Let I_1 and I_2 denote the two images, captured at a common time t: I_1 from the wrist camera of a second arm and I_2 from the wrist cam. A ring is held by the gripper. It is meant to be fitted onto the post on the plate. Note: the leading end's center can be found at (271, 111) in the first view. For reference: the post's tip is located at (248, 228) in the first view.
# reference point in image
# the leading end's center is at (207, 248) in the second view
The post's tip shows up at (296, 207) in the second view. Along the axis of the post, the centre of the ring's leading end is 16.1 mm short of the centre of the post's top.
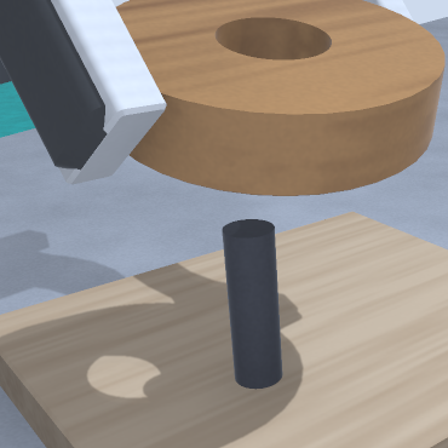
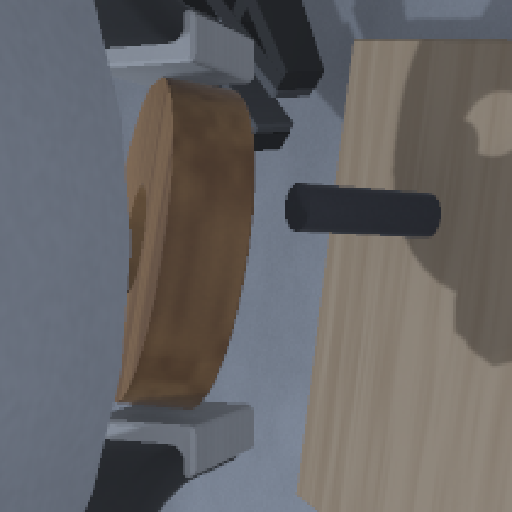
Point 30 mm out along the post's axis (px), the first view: (233, 17)
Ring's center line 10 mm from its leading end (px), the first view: (273, 45)
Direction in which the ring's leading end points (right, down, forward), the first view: [-0.10, 0.79, 0.61]
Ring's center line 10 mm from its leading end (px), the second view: (142, 239)
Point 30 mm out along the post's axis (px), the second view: (119, 195)
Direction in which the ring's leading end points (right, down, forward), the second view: [0.94, 0.14, 0.30]
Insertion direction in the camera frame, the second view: [0.86, 0.04, 0.50]
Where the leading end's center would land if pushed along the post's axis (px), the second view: (299, 252)
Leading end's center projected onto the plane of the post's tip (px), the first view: (277, 213)

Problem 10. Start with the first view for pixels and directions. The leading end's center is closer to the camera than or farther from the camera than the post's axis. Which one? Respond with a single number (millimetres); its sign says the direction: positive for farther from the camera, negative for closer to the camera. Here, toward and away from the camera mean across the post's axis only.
6

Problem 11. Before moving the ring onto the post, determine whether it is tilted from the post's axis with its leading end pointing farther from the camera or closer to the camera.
Farther

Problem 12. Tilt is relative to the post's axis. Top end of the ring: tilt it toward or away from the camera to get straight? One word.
away

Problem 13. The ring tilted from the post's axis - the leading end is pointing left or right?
Left

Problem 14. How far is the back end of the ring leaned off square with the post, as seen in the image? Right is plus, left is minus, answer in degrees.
4°

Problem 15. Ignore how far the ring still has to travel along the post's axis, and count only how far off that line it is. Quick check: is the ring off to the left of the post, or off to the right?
It's off to the right.

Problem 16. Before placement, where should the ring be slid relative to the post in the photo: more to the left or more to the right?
It should be slid more to the left.
